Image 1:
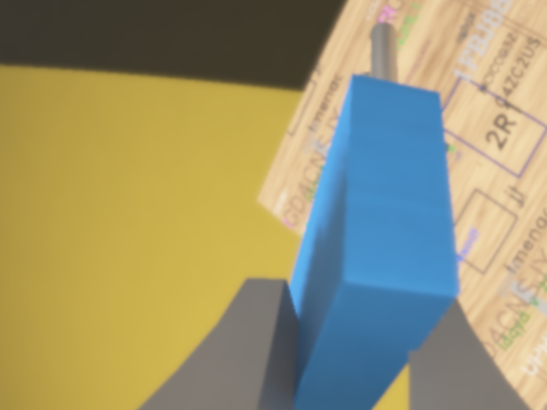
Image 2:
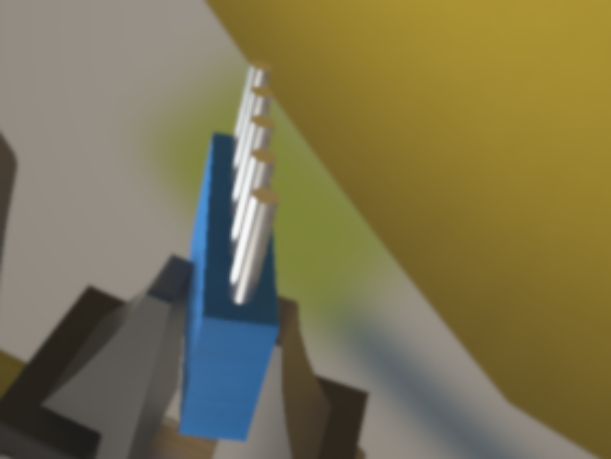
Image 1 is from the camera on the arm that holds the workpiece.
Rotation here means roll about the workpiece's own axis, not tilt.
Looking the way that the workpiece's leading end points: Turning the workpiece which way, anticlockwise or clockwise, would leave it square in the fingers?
anticlockwise
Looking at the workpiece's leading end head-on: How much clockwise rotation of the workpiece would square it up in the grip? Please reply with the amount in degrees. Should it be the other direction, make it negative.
17
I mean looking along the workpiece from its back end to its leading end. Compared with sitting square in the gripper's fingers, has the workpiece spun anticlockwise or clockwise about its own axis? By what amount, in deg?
17° clockwise
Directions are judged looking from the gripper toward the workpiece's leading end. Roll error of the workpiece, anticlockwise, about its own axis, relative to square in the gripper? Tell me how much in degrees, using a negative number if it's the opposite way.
-17
